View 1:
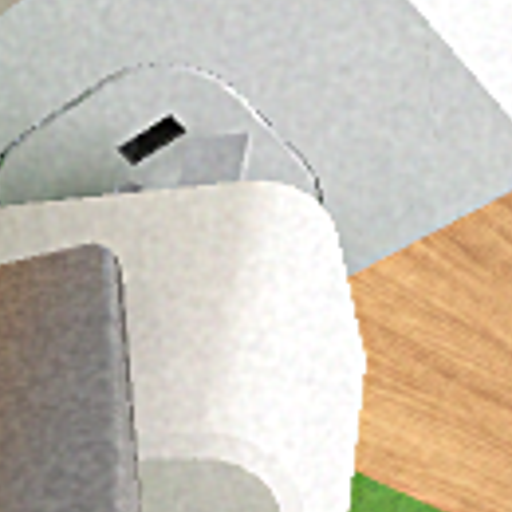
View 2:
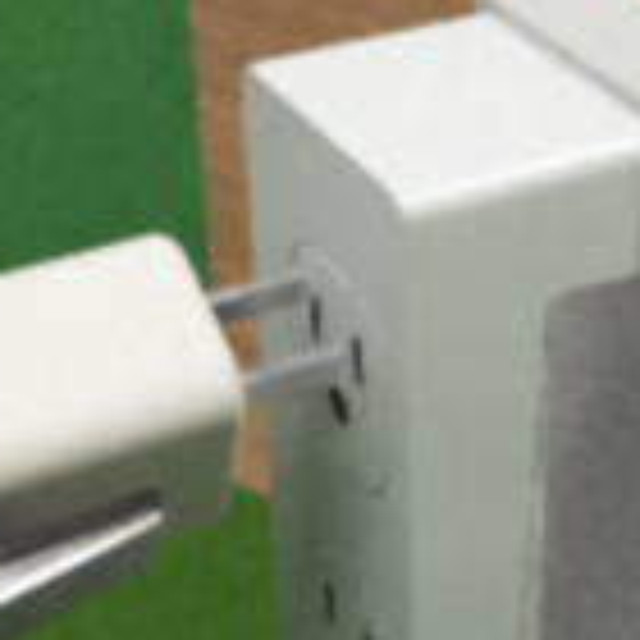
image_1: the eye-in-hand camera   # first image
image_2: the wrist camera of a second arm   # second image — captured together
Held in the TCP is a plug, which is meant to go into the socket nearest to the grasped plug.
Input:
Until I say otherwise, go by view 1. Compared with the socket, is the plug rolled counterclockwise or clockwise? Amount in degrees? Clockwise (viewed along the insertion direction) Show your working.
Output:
Across its tip, its midline runs from (113, 200) to (263, 185)
Matched to the socket, that would run from (129, 226) to (247, 157)
So it's rolled about 27° clockwise
So: 27° clockwise
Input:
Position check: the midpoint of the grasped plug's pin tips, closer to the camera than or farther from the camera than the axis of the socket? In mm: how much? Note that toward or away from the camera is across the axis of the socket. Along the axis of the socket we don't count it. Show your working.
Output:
View 1: tip at (187, 192), socket at (154, 200)
View 2: tip at (318, 343), socket at (337, 370)
Let g be the gap along the axis, d the offset away from view 1's camera, and s the offset to the right in view 1
s ≈ 3.3 mm
In view 1 it looks -1.4 mm out along the axis: 0.63 g + 0.77 d - 0.01 s = -1.4
In view 2 it looks 1.5 mm out along the axis: 0.94 g - 0.04 d - 0.35 s = 1.5
Solving: g = 2.7 mm, d = -3.9 mm
So: 3.9 mm closer
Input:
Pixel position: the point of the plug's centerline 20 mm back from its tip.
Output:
(155, 319)
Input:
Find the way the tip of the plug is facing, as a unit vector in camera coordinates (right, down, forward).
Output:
[0.23, -0.68, 0.69]
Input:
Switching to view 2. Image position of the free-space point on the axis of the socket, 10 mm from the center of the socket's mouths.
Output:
(271, 390)
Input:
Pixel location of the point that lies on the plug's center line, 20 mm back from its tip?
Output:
(178, 385)
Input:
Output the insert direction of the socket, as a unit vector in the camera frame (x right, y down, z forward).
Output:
[0.85, -0.26, 0.46]
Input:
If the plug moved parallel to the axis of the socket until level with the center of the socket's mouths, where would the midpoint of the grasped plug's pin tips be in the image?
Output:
(335, 337)
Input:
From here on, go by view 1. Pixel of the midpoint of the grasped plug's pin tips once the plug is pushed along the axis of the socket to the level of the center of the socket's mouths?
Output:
(189, 177)
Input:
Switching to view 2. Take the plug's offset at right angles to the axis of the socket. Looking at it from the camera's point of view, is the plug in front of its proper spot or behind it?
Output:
front
